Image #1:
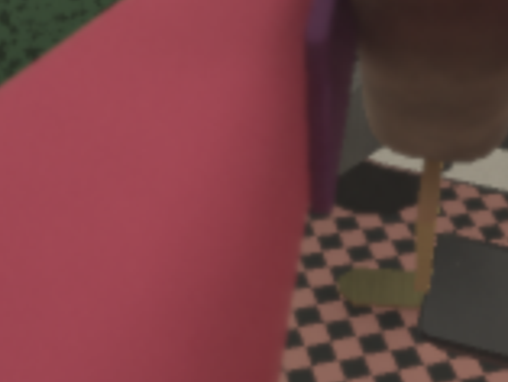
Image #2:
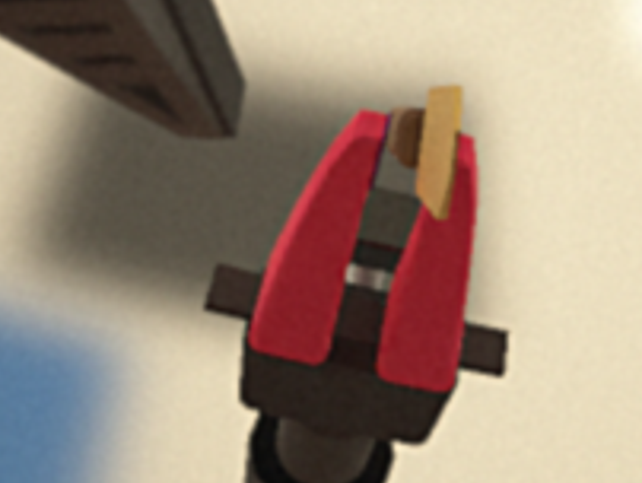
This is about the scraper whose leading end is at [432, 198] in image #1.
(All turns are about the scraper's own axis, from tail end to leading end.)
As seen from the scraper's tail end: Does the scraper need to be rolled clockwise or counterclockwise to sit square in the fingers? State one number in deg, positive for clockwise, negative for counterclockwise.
-7
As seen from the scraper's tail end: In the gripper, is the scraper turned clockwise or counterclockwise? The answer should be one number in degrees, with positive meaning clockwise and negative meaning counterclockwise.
7
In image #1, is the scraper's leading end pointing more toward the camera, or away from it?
away
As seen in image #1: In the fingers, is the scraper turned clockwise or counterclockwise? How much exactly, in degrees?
clockwise, 7 deg
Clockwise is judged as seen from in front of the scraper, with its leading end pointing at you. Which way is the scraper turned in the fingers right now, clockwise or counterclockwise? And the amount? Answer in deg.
counterclockwise, 7 deg
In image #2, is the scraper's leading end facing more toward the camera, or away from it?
toward
